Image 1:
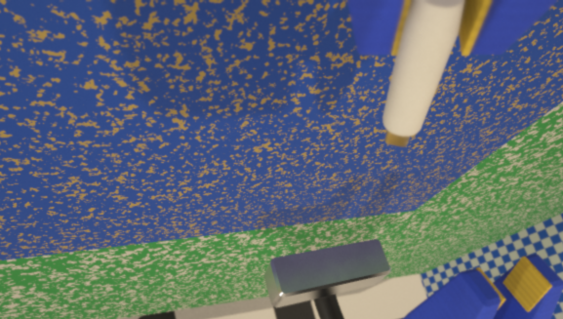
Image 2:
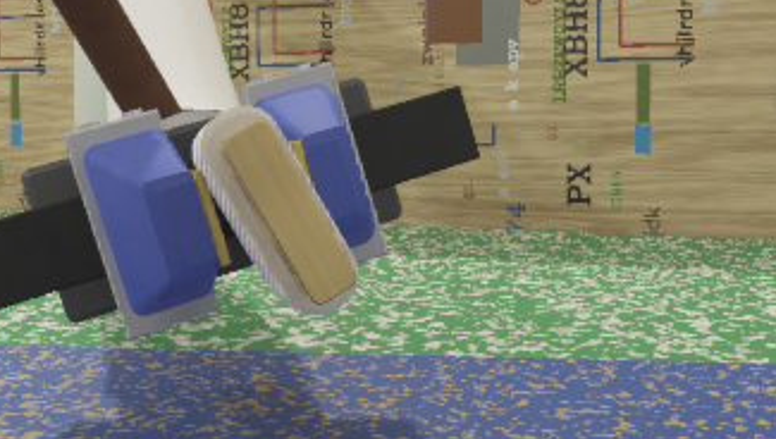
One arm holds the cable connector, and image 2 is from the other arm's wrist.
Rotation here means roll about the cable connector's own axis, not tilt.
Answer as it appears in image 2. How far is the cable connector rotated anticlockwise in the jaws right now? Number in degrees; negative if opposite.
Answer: 13

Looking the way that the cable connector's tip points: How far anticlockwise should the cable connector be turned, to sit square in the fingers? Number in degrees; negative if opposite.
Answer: 13

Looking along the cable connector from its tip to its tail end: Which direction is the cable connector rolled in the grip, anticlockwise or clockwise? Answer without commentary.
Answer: Anticlockwise
